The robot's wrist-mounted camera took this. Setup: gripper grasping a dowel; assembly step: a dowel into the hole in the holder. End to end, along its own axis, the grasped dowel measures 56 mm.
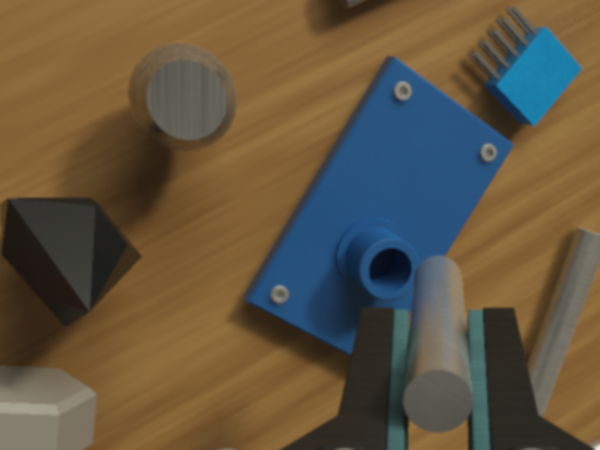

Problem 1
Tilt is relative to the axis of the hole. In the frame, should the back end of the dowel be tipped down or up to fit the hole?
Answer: up

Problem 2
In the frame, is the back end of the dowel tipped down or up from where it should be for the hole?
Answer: down

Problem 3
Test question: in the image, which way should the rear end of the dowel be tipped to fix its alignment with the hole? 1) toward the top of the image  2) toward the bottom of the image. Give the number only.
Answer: 1

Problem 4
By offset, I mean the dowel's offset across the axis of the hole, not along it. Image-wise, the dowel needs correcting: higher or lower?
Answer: Lower

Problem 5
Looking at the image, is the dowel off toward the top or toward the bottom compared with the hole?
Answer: It's off toward the top of the image.

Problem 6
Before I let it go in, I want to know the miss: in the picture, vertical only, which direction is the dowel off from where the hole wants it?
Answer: Up

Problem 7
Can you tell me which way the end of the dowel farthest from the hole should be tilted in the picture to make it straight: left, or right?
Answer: Right
